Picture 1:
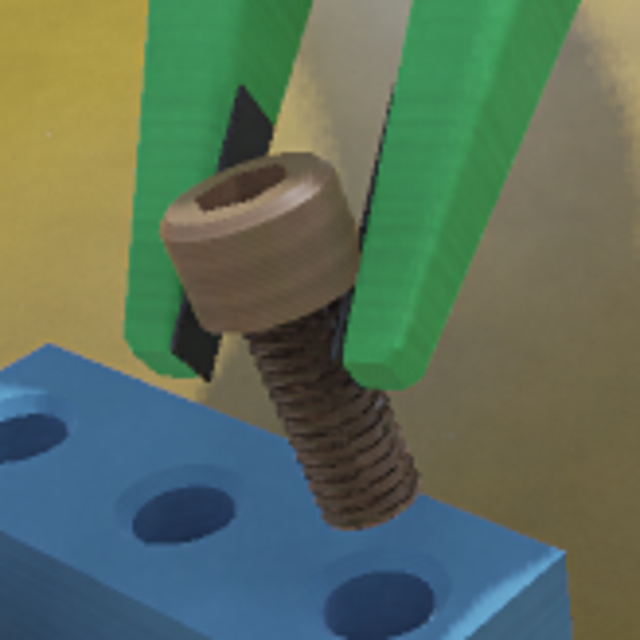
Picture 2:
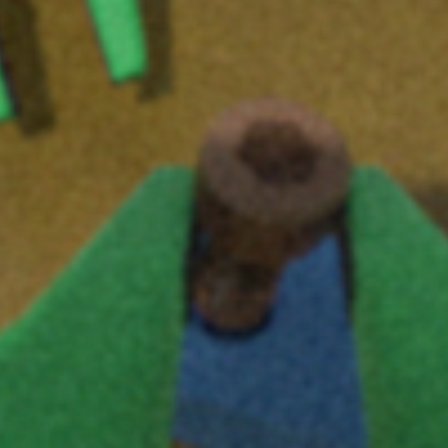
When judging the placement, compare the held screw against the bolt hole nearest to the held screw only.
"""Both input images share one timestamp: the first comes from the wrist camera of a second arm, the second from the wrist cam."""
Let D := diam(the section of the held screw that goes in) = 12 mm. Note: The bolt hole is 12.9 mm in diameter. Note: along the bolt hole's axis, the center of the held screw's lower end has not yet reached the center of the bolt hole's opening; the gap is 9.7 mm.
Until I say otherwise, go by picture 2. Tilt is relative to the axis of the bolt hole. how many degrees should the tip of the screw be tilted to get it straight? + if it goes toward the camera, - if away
+3°

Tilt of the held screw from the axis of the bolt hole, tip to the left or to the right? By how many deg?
13° left

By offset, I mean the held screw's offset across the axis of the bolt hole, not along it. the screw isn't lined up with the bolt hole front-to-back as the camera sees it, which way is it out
forward, toward the camera

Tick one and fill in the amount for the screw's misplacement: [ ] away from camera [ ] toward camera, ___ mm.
Toward camera, 3.9 mm
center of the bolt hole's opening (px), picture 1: [376, 592]
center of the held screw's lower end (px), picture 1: [373, 502]
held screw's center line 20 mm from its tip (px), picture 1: [307, 345]
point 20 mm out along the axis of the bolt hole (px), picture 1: [350, 445]
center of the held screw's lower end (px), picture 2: [231, 294]
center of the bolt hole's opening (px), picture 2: [233, 301]
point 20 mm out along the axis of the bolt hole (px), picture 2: [222, 236]
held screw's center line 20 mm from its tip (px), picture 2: [254, 227]
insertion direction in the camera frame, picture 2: [0.06, 0.71, 0.70]
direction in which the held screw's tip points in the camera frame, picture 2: [-0.18, 0.70, 0.70]
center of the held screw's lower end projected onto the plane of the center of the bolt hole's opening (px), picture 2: [236, 323]
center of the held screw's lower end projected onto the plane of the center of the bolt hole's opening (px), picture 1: [384, 570]
